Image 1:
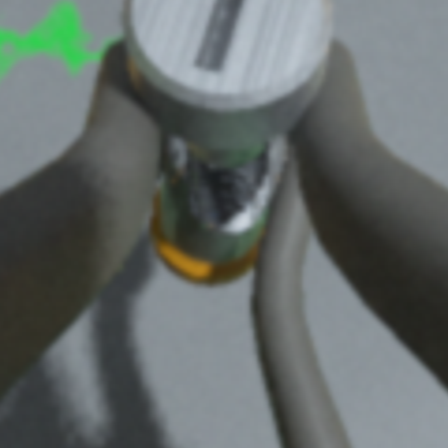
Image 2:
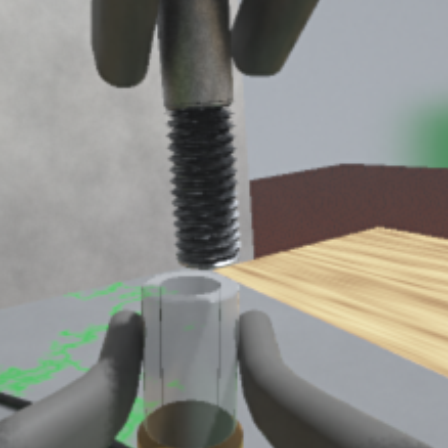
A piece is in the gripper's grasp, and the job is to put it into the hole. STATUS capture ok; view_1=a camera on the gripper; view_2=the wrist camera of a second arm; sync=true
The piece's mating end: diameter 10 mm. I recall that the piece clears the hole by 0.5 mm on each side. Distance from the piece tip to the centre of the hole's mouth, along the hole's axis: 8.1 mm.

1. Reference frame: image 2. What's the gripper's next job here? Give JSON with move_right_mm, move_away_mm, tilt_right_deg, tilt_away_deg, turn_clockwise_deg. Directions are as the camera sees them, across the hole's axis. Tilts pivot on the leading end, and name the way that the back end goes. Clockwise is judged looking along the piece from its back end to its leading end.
{"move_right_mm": -3.0, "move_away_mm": 11.8, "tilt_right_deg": 4, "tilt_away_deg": 3, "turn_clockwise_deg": 0}
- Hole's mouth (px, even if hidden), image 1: (226, 139)
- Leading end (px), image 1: (227, 199)
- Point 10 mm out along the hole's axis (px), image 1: (232, 108)
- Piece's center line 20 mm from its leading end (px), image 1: (227, 137)
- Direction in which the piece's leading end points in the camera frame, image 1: [0.00, 0.55, 0.83]
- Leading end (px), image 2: (208, 259)
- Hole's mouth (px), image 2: (190, 284)
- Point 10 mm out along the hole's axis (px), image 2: (190, 230)
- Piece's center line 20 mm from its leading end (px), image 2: (200, 124)
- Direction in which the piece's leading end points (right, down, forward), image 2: [0.07, 0.94, 0.35]
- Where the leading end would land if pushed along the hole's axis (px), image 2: (208, 308)
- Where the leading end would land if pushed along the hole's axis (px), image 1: (222, 221)

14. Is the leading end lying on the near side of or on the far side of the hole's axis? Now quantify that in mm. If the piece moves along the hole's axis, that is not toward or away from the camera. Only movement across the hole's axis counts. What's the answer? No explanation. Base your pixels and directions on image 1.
12 mm to the near side

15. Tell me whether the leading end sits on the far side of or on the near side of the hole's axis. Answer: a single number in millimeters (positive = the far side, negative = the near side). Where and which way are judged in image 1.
-12
